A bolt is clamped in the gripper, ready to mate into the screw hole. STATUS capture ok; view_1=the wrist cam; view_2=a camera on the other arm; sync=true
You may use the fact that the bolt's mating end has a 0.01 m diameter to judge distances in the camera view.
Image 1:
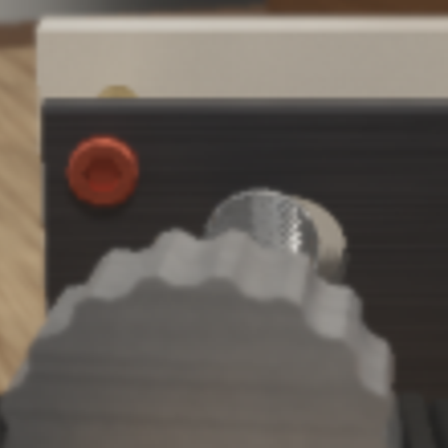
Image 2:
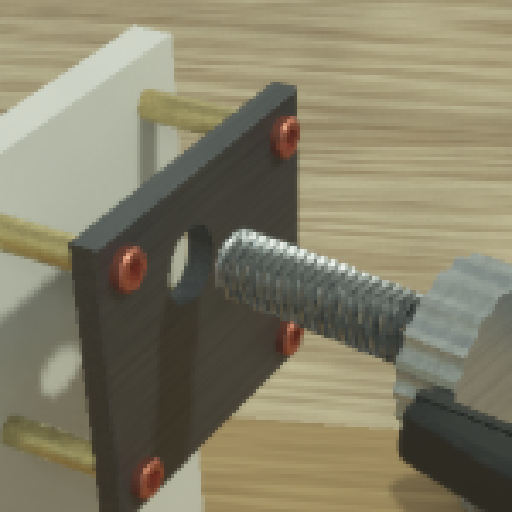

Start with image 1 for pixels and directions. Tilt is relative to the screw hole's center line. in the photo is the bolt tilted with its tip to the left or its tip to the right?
right

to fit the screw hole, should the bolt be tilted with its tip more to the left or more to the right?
left

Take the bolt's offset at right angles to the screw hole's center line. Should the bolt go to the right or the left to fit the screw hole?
It should go to the right.

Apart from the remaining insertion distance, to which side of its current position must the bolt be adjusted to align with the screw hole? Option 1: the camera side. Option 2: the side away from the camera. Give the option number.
2

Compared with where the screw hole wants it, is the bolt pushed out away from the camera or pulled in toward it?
Pulled in

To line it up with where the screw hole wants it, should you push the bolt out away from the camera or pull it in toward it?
Push out
